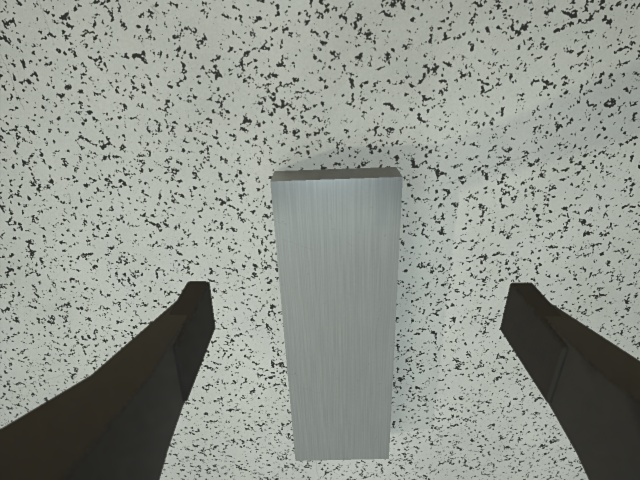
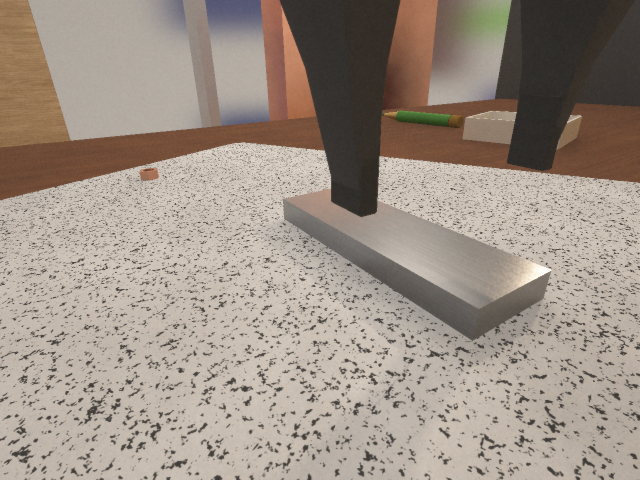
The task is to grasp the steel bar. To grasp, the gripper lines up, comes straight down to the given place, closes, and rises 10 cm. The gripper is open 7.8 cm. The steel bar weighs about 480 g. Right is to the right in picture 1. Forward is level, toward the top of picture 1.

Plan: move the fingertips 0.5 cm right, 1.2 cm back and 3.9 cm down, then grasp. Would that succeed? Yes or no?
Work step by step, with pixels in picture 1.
Open fingertips: (256, 273) and (468, 274)
Their height above the table: 0.3 cm
Way in: clear.
The fingers overlap it by 0.9 cm from their tips.
Width at the pads: 4.0 cm
Once gripped, the pads press on it head-on.
Weight: about 480 g
Center of mass: (339, 333), 2.4 cm horizontally from the middle of where it's gripped
The pads can hold that.
Answer: Yes
